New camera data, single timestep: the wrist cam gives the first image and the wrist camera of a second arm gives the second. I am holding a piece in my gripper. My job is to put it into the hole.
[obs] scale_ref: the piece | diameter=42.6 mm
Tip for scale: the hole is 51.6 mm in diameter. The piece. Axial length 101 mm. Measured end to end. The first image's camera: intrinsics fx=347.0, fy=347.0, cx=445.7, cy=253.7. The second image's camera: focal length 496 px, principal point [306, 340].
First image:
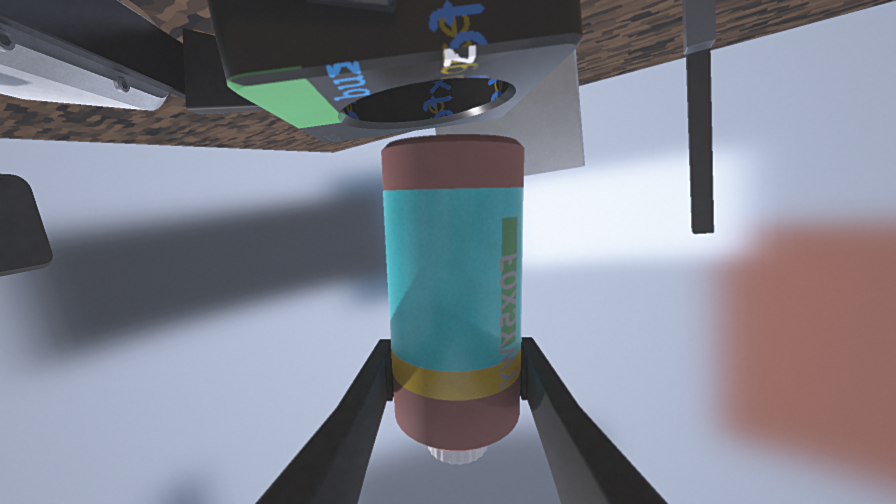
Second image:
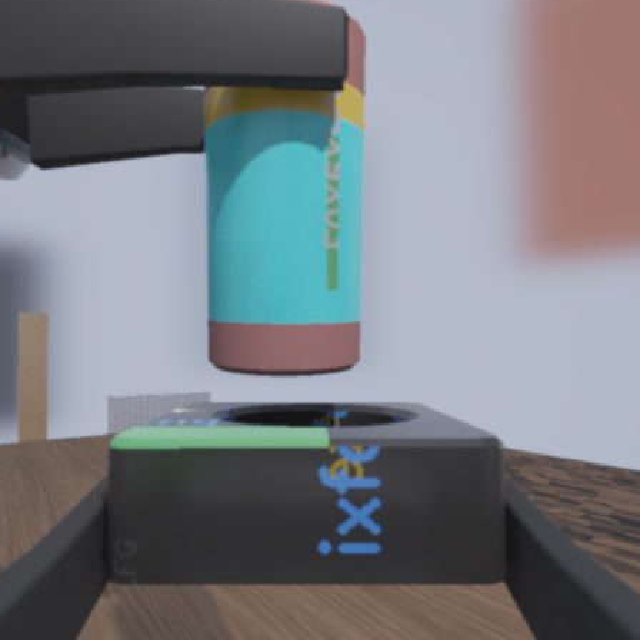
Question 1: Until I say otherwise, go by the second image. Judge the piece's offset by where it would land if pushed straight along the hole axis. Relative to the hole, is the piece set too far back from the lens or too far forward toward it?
Too far back from the lens, 5.3 mm.
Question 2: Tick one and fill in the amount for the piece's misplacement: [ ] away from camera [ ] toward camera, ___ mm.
Away from camera, 5.3 mm
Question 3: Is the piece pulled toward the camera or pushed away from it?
pushed
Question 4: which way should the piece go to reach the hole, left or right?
right
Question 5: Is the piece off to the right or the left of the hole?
It's off to the left.
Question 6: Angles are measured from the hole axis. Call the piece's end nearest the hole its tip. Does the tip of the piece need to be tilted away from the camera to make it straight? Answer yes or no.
no
